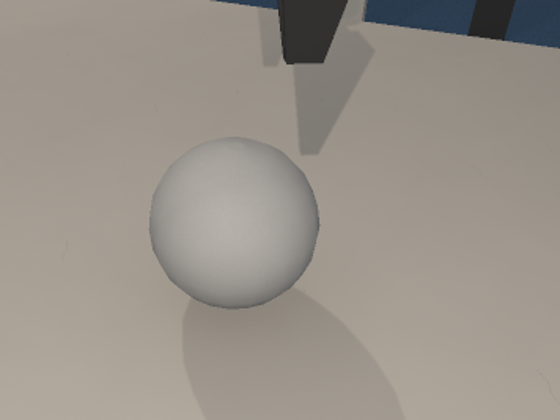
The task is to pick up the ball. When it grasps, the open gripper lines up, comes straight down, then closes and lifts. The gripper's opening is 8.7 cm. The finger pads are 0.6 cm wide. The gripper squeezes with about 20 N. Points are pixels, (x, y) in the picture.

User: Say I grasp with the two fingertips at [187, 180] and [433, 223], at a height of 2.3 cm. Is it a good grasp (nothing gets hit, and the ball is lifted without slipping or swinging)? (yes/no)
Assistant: no
